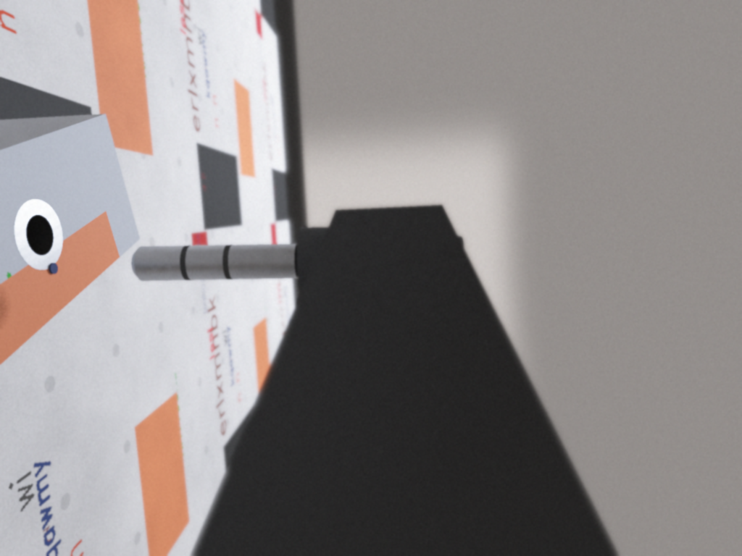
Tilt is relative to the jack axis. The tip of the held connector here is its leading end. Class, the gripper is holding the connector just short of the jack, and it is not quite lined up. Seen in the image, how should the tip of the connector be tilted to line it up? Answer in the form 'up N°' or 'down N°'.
down 2°
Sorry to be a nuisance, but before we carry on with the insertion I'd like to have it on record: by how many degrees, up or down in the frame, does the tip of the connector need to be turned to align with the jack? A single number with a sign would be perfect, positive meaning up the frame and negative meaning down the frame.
-2°
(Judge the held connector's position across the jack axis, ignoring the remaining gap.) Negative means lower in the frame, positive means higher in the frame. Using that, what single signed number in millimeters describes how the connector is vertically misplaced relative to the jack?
-5.8 mm
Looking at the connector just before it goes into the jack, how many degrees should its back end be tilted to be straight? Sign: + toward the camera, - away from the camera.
+2°
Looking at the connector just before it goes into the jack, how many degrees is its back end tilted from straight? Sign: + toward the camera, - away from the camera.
-2°
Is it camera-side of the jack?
No.
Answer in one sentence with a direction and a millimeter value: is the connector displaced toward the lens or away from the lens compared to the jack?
It is displaced 5.2 mm away from the lens.
